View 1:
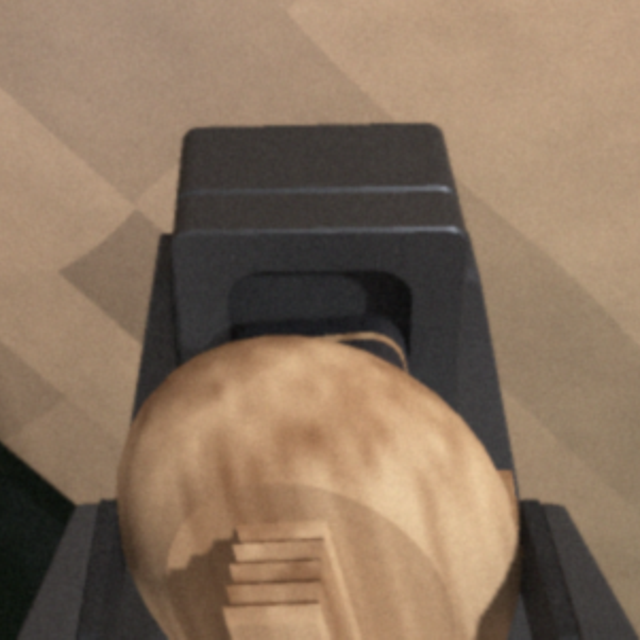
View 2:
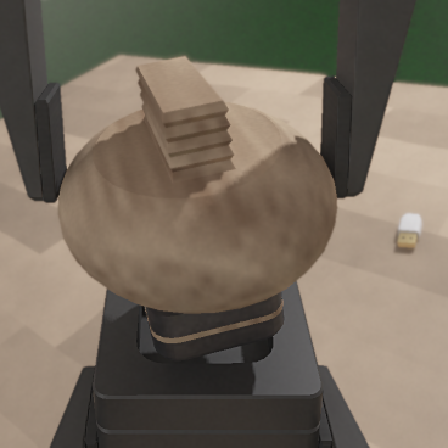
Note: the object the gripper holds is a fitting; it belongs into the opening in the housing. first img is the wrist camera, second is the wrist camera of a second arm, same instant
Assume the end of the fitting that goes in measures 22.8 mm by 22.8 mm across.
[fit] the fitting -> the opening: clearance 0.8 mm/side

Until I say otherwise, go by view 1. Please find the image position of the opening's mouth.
(319, 338)

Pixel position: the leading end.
(328, 381)

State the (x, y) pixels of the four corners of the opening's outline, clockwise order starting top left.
(225, 272), (414, 269), (407, 400), (233, 401)

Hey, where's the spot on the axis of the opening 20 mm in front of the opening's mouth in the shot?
(327, 464)

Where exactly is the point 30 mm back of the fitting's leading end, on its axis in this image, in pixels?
(311, 581)

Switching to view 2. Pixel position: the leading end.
(209, 308)

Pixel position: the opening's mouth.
(203, 311)

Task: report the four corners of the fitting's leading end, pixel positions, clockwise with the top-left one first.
(141, 287), (247, 261), (287, 333), (162, 366)

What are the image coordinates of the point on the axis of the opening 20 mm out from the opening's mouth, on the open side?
(202, 223)

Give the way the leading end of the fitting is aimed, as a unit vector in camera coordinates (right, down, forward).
[0.15, 0.94, 0.32]

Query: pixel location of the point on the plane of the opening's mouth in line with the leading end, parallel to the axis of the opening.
(209, 326)

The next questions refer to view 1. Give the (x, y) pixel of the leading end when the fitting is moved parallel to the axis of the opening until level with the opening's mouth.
(326, 358)

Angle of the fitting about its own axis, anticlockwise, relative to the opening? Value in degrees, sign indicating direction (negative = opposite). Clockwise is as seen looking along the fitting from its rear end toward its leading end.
12

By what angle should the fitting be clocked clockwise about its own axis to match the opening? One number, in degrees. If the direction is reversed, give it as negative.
12

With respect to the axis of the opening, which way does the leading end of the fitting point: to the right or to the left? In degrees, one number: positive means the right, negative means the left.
6

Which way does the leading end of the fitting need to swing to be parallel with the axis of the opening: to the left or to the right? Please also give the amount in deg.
left, 6°

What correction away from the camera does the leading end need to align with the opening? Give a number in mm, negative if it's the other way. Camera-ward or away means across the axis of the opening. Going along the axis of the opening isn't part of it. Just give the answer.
-4

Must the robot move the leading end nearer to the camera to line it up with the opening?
yes

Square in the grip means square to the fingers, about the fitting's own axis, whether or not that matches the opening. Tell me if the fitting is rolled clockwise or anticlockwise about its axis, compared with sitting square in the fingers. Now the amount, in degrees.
anticlockwise, 12°

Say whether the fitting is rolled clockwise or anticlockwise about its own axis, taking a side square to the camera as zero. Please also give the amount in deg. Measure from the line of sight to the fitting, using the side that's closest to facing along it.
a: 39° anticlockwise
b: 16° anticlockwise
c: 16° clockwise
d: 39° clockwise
b

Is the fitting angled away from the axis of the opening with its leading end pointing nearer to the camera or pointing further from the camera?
further

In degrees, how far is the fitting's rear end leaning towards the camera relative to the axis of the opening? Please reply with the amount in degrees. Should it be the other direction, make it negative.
4

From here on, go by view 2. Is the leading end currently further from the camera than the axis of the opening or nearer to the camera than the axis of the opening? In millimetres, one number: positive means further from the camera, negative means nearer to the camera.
-4
